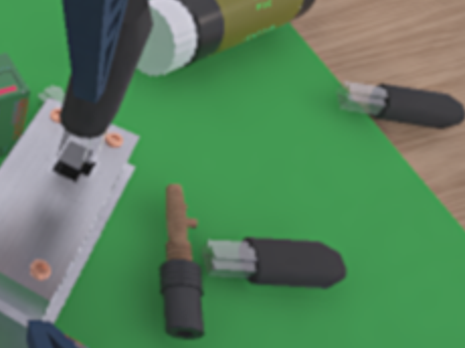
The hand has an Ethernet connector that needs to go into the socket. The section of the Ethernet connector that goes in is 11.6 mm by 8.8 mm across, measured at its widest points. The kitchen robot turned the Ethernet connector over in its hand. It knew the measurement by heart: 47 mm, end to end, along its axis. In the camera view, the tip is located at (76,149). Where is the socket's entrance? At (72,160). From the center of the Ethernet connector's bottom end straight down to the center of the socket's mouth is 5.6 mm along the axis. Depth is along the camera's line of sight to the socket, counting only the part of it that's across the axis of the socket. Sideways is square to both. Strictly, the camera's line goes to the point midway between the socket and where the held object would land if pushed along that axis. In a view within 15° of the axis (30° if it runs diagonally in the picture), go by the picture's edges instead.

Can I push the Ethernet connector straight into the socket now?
Yes. It's lined up and straight, so slide it straight in.
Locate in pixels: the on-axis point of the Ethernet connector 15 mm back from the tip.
(89,112)
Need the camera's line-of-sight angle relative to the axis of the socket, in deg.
37°
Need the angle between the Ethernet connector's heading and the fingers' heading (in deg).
5°
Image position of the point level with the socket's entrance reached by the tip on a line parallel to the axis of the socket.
(72,161)
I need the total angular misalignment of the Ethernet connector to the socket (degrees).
0°
